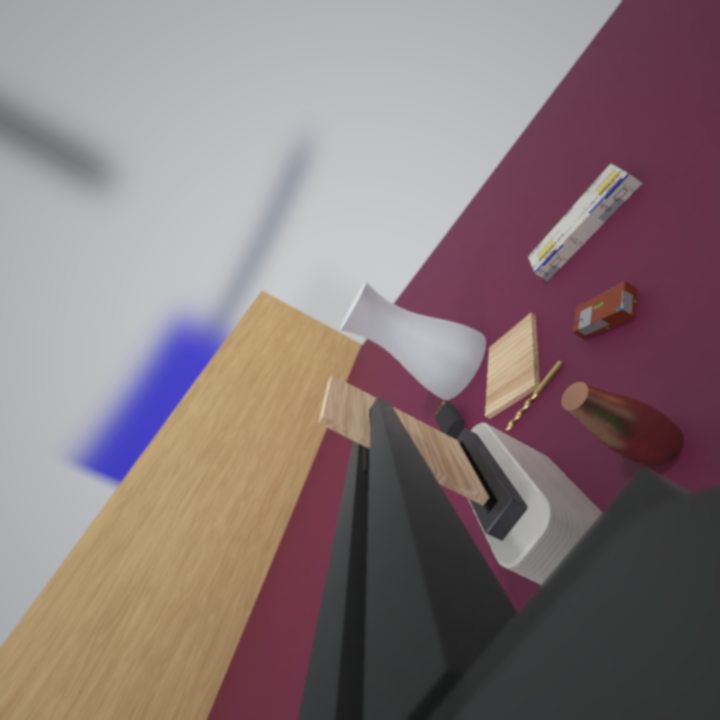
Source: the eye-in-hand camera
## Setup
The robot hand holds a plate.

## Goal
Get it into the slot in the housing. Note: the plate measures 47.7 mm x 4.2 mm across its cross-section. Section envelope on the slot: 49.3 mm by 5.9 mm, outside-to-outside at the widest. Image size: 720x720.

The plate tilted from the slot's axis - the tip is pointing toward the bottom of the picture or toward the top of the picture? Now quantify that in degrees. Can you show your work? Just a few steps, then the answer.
Tip at x=468, y=468
50 mm back along its center line: x=373, y=419
If it were straight, that would be at x=373, y=419
The difference has a component of 0.0 px toward the top of the picture
At about 2.3 px/mm, that's 0.0 / 2.3 = 0.0 mm
Its rear end leans asin(0.0 / 50) = 0° that way
So: 0 deg
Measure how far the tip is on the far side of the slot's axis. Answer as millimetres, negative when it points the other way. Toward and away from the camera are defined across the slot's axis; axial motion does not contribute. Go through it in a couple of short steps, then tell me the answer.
Tip at x=468, y=468, slot at x=473, y=471
Gap along the axis ≈ 2.4 mm
Pushed straight in, it lands at x=472, y=471
Its miss has a component of 0.6 px to the far side
Scale that way ≈ 1.19 px/mm
Offset = 0.6 / 1.19 = 0.5 mm
So: 0.5
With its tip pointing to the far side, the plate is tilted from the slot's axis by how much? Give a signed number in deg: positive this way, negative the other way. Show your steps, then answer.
If it were straight, the plate would be seen about 61° from end-on
It's seen about 61° from end-on
Its rear end leans 61 - 61 = 0°
So: 0
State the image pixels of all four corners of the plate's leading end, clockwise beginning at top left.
x=457, y=440, x=489, y=497, x=483, y=505, x=453, y=447
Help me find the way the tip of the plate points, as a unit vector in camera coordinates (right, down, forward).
[0.88, 0.47, 0.13]
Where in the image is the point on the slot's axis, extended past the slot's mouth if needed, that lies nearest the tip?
x=468, y=469
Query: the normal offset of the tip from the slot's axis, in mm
0.5 mm
